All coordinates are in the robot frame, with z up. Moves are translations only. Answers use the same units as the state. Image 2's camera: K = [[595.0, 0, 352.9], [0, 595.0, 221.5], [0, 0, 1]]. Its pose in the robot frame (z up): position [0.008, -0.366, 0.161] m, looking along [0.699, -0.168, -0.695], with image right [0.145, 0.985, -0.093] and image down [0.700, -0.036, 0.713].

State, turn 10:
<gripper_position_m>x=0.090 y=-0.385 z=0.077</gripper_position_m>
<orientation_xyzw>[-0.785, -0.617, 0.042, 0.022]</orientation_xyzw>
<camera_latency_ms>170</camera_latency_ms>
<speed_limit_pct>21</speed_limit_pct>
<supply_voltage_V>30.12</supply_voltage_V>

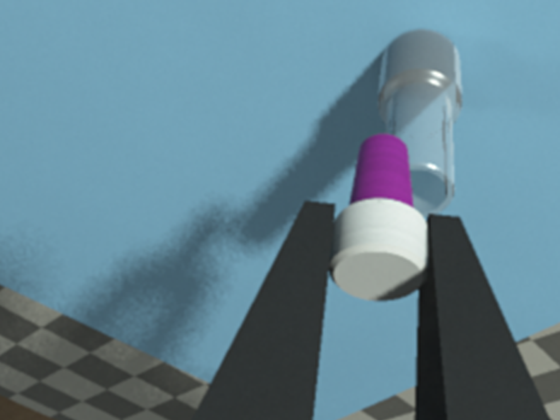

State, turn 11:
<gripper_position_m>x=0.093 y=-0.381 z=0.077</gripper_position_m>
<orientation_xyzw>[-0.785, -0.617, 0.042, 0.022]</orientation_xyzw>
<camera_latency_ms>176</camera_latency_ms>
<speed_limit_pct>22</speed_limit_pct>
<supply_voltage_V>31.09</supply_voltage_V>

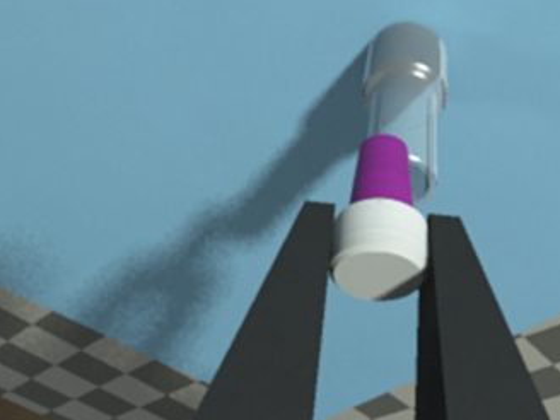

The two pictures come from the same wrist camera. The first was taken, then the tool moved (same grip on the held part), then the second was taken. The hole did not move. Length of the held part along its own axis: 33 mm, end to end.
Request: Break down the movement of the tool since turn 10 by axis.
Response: x=0.003 y=0.004 z=0.000
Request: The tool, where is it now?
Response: x=0.093 y=-0.381 z=0.077
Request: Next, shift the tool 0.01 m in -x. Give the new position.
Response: x=0.083 y=-0.381 z=0.077
